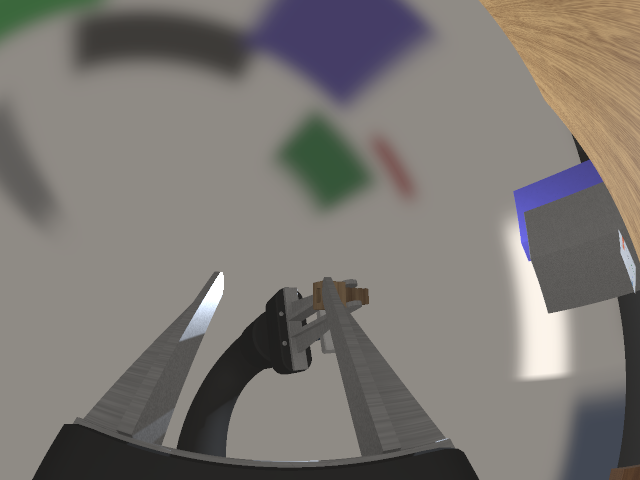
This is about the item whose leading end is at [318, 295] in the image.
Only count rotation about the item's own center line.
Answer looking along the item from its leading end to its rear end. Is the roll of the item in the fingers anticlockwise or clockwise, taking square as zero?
clockwise
